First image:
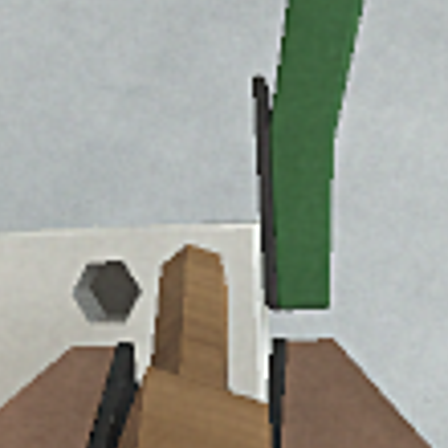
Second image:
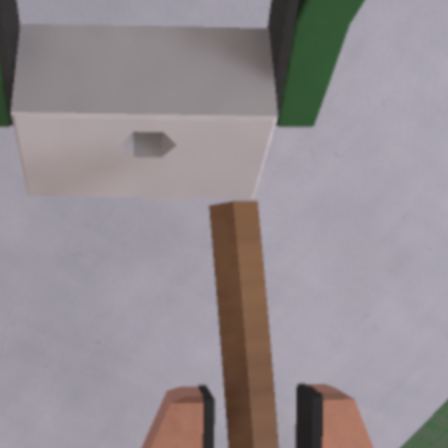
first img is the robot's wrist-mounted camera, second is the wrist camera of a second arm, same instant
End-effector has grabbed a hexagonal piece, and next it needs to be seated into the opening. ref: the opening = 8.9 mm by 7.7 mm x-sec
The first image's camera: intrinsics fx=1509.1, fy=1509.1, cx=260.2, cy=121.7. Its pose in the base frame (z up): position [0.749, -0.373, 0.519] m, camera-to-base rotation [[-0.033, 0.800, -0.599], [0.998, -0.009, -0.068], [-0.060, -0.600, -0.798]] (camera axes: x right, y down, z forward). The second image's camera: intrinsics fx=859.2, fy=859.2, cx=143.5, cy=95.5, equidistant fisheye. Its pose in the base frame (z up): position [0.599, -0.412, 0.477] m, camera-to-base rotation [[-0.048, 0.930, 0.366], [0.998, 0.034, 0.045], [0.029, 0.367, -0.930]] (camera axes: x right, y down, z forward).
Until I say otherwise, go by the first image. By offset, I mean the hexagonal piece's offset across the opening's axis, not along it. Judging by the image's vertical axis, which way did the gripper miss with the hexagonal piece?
Up
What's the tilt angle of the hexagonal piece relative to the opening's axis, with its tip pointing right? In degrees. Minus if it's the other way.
-5
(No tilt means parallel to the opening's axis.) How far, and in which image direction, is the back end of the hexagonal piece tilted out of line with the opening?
5° to the right
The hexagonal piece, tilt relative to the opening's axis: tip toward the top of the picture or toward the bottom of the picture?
up
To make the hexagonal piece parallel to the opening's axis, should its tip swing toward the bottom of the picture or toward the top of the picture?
down
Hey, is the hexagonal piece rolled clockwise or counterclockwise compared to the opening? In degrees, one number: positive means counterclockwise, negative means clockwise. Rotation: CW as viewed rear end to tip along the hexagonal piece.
-22
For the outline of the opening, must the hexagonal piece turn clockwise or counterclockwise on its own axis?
counterclockwise
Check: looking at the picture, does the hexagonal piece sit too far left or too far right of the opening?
Too far right
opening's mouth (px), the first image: (106, 292)
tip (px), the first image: (194, 276)
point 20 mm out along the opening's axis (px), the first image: (76, 305)
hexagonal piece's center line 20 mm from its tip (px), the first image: (191, 344)
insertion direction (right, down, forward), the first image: [0.07, 0.04, 1.00]
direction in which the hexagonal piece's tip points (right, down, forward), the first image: [-0.03, -0.26, 0.97]
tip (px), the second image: (233, 205)
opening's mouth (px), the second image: (148, 144)
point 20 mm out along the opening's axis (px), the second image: (148, 265)
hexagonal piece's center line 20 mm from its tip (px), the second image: (245, 342)
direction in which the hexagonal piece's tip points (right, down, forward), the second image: [-0.07, -0.96, 0.28]
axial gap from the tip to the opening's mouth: 11.4 mm
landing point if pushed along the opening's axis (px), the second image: (229, 138)
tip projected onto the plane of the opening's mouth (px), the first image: (204, 270)
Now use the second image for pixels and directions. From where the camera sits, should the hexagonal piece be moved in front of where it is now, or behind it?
behind
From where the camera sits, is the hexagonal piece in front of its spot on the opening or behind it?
in front
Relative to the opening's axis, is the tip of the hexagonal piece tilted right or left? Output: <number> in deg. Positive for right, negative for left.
-3
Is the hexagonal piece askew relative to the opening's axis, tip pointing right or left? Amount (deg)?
left, 3°
